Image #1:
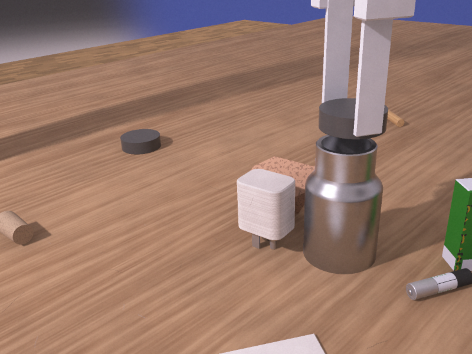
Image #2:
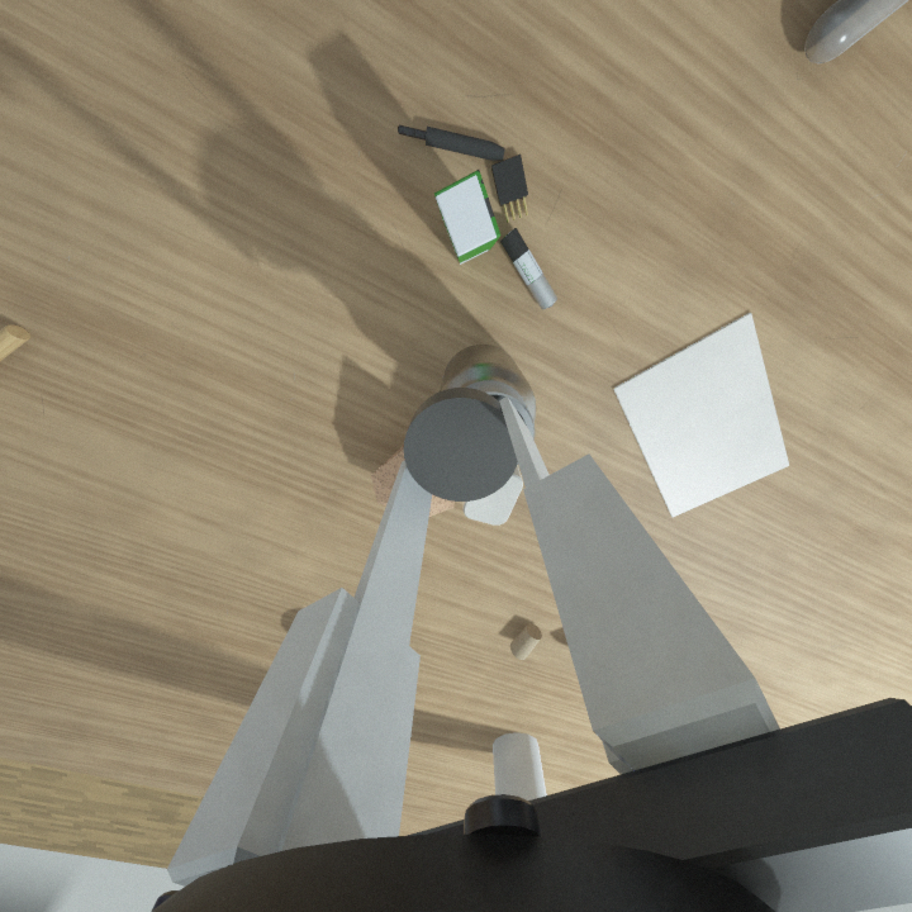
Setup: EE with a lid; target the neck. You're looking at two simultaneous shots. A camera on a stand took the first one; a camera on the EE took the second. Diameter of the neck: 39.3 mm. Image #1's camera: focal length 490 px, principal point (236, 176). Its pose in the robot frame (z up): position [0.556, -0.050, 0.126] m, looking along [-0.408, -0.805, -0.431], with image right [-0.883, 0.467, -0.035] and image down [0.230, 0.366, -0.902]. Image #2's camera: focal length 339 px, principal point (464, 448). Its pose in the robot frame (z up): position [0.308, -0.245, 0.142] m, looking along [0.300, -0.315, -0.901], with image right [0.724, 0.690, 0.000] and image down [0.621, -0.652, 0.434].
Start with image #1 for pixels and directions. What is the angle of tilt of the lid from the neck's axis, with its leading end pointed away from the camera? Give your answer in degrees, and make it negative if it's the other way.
0.0
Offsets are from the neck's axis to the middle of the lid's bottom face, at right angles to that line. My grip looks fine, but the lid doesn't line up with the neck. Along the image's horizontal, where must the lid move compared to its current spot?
To the left of it.
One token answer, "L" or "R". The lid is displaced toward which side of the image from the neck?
R
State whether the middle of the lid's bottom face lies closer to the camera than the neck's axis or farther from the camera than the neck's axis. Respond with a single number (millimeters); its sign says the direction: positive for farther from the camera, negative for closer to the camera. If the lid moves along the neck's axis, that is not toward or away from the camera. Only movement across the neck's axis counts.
12
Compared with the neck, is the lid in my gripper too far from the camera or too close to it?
It's too far from the camera.
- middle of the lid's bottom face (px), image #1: (351, 127)
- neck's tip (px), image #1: (346, 143)
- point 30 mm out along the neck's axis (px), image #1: (349, 98)
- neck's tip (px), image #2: (490, 436)
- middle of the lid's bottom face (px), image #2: (461, 438)
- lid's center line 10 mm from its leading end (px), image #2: (461, 449)
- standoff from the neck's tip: 7 mm
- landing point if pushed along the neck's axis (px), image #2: (461, 432)
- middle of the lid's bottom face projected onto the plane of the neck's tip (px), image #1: (351, 136)
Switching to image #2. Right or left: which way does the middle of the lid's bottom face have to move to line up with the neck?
right
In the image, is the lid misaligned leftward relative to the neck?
Yes
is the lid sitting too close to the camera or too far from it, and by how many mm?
too close to the camera, 3 mm
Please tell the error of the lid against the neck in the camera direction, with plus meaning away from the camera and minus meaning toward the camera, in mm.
-3 mm
